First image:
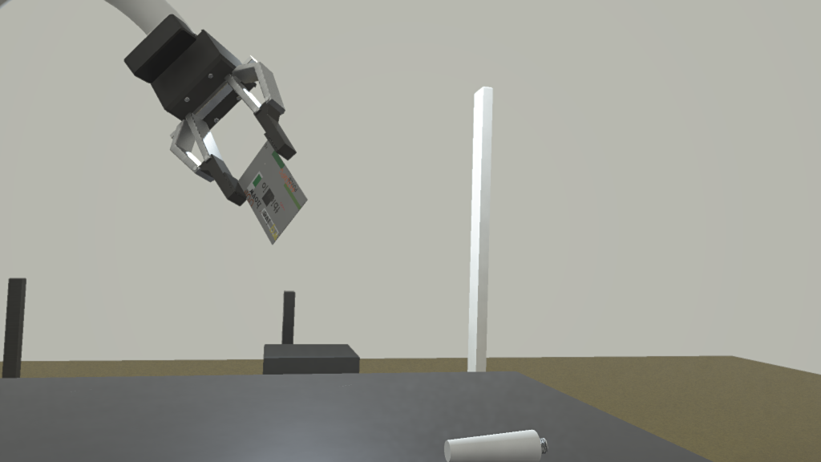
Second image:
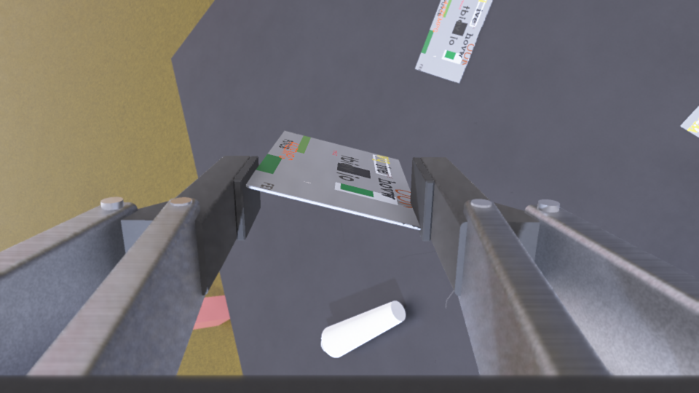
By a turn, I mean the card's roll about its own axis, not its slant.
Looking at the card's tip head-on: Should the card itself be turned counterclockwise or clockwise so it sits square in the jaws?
clockwise

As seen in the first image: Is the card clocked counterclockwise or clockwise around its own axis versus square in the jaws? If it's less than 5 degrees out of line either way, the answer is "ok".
counterclockwise

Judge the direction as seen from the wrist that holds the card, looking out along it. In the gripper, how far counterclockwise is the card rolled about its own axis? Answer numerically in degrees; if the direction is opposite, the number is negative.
-14
